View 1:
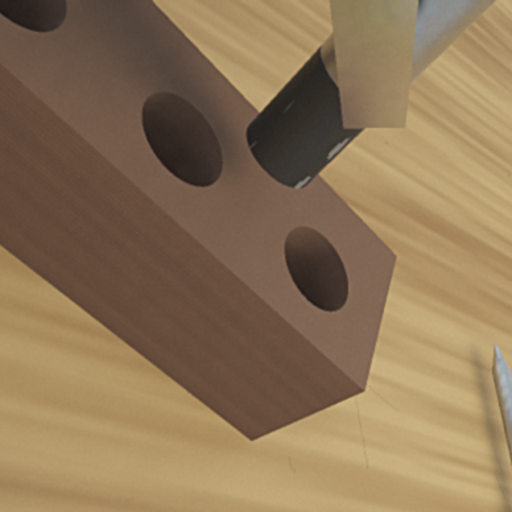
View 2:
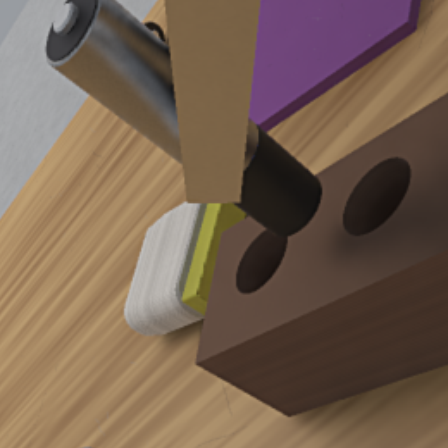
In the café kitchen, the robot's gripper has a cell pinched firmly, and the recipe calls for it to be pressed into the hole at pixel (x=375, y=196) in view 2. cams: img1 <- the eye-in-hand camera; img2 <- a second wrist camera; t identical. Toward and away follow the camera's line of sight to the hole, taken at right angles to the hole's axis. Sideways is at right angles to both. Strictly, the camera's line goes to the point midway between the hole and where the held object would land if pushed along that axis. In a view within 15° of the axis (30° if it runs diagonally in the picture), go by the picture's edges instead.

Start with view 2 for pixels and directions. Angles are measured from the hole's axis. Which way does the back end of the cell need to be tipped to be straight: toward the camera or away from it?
The back end needs to be tipped away from the camera.
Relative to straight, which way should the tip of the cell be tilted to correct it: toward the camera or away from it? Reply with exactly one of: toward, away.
toward
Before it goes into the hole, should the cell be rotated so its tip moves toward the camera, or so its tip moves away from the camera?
It should be rotated so its tip moves toward the camera.
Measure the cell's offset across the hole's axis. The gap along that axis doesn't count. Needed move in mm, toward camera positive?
4.9 mm
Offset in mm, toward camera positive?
-4.9 mm
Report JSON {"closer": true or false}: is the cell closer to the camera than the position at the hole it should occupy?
{"closer": false}
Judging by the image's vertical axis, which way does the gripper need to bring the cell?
Up
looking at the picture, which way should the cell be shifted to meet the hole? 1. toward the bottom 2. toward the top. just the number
2
